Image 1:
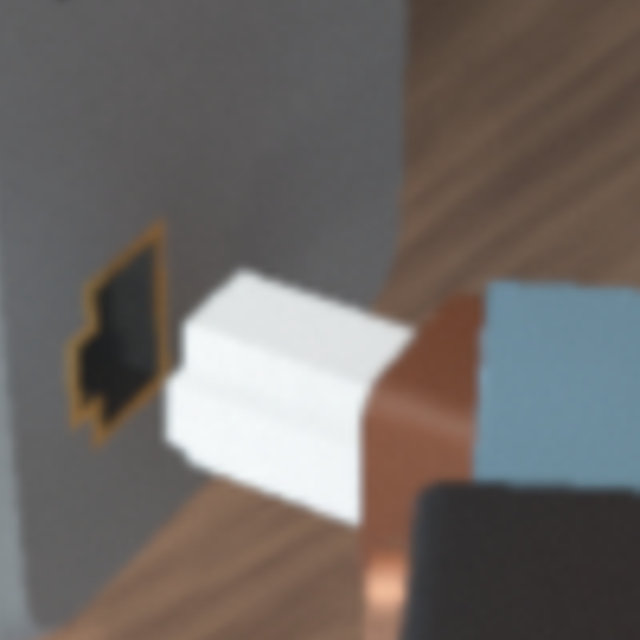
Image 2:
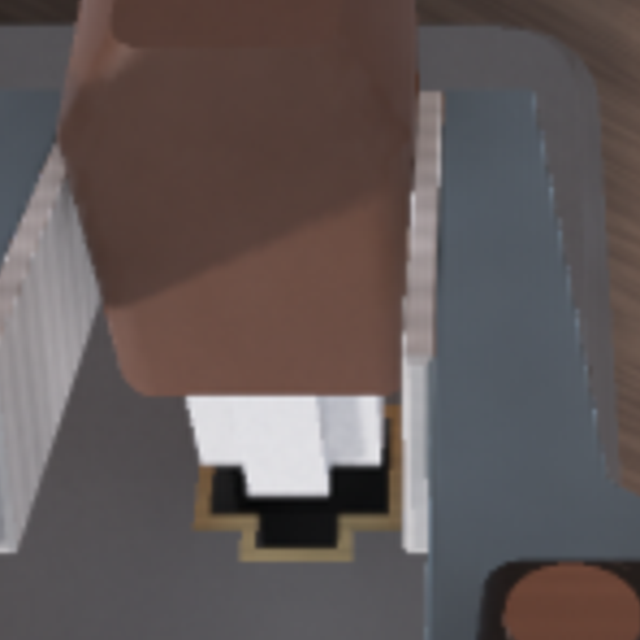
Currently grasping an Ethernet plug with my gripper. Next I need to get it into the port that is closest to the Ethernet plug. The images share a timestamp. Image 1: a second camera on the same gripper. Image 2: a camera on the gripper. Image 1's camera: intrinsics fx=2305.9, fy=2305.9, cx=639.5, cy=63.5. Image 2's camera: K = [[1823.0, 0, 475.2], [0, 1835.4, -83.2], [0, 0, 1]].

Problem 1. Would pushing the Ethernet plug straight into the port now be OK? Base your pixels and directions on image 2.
Yes. It's lined up and straight, so guide it straight in.
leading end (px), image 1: (213, 365)
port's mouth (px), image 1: (127, 334)
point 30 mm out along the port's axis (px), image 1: (517, 475)
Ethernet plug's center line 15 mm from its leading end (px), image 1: (407, 435)
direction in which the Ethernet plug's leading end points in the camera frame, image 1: [-0.91, -0.27, 0.31]
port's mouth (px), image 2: (302, 466)
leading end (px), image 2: (295, 417)
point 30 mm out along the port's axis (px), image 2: (265, 218)
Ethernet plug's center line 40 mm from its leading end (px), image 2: (237, 25)
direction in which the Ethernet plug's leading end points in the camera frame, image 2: [0.00, 0.69, 0.73]
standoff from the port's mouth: 7 mm
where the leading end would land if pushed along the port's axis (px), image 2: (302, 466)
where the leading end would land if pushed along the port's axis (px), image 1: (127, 334)
